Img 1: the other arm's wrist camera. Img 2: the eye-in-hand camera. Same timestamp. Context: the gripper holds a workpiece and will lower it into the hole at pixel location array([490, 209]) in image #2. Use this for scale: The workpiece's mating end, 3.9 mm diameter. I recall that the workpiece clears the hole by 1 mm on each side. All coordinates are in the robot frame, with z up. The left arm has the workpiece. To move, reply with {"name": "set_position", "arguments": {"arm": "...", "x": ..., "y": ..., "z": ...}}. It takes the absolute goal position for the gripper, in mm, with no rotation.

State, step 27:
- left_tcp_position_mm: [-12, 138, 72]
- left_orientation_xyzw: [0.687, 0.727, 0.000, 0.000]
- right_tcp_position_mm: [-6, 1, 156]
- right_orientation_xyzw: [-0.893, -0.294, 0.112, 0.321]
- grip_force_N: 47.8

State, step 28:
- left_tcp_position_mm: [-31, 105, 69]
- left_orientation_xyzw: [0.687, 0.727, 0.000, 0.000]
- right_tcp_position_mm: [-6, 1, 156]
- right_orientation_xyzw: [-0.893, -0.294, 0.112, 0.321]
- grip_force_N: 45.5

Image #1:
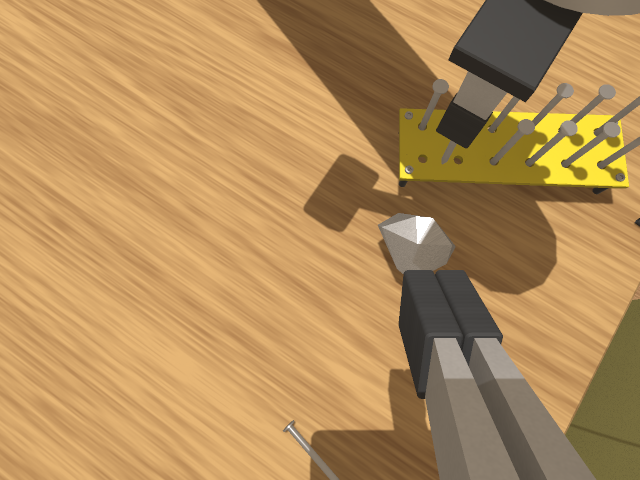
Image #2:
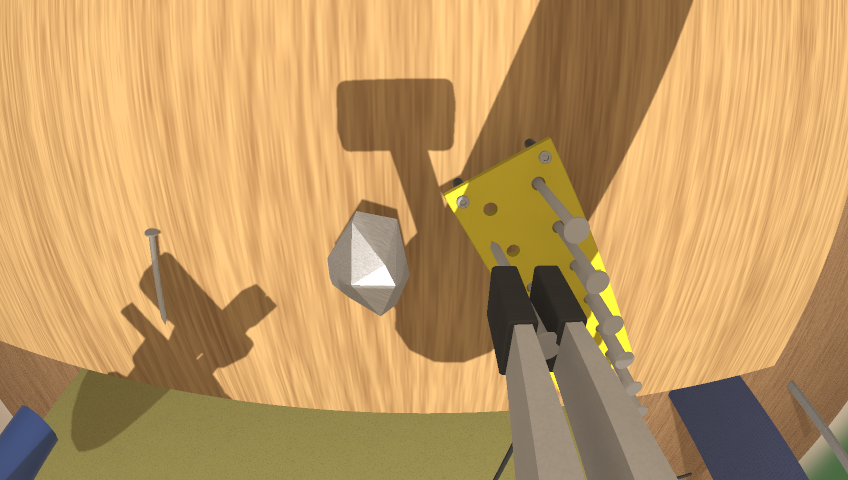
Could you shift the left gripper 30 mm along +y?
{"name": "set_position", "arguments": {"arm": "left", "x": -31, "y": 135, "z": 69}}
